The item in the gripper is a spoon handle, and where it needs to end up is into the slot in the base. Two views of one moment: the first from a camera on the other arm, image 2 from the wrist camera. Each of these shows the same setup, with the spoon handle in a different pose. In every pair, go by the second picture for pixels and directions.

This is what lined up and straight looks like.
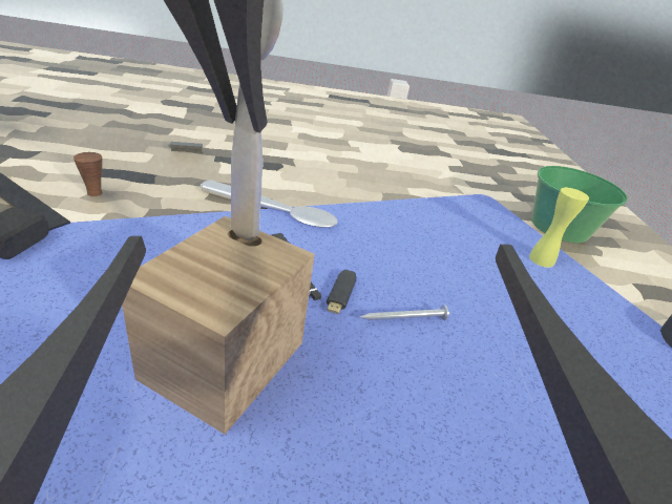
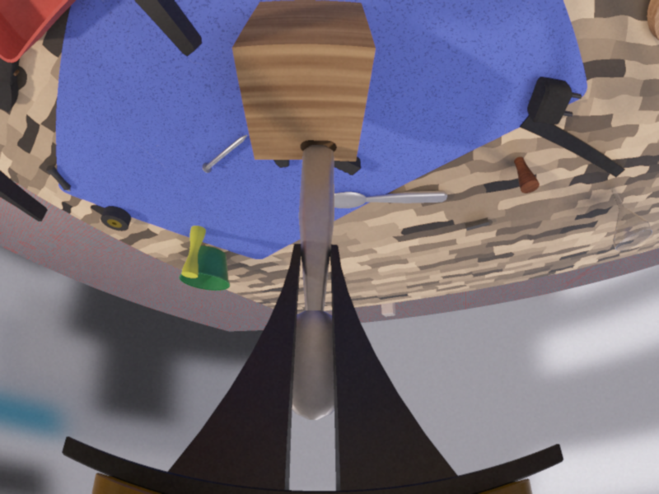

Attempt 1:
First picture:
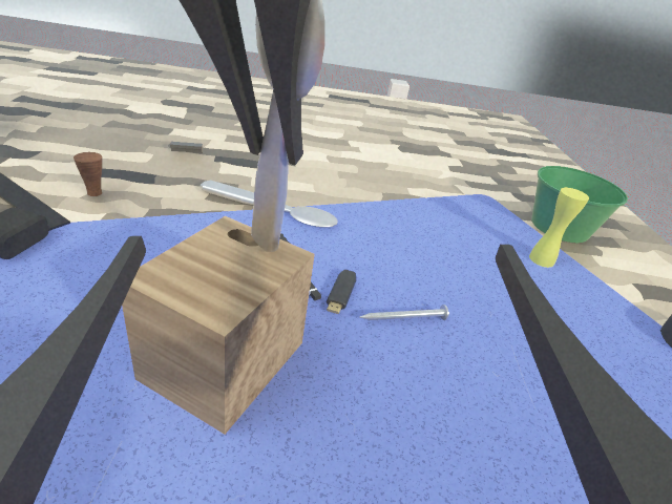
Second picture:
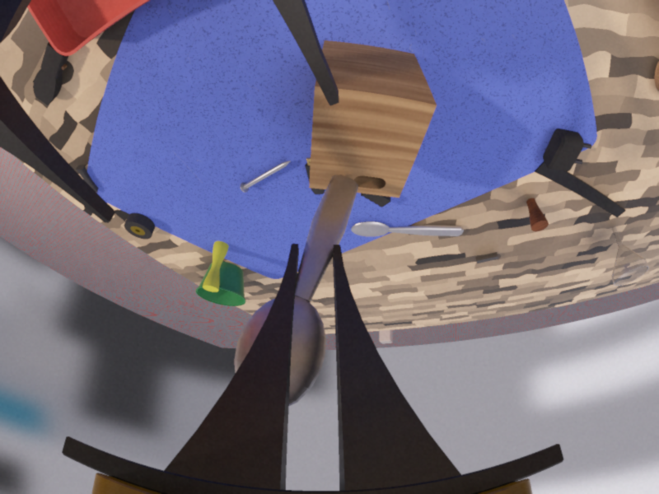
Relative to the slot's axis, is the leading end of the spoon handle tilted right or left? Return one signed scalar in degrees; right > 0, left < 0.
9
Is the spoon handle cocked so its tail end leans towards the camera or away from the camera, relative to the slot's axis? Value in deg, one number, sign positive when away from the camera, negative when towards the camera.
-16
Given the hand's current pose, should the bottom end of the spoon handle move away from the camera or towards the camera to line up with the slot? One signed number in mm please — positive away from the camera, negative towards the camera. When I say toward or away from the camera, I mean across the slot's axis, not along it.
6.0

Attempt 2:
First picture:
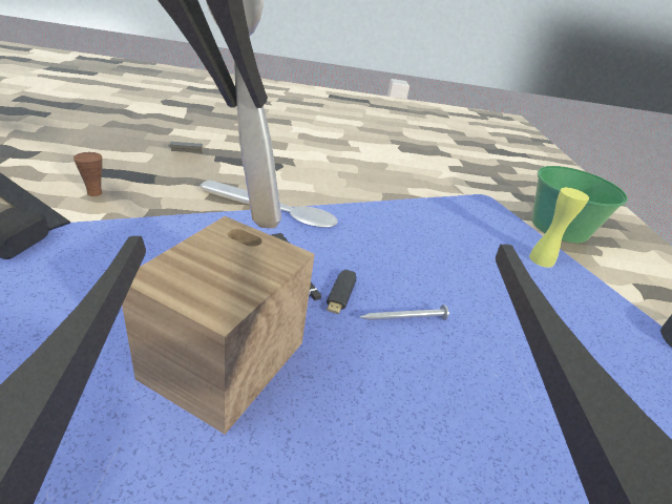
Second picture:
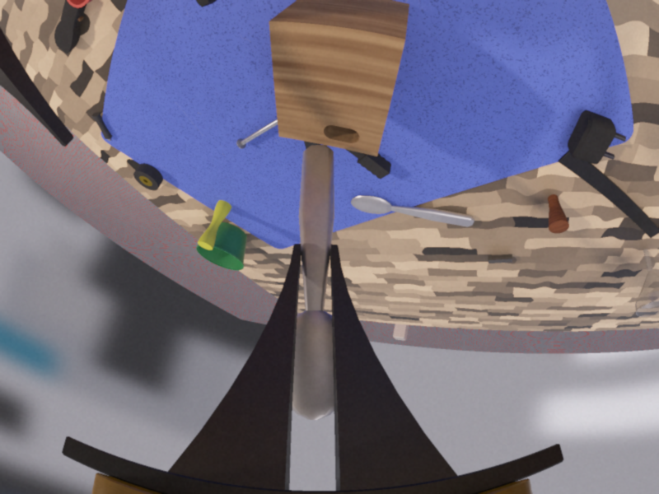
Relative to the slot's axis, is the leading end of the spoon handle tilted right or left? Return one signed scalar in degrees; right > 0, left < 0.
-14
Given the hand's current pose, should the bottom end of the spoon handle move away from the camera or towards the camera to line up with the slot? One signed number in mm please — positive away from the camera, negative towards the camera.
-7.0
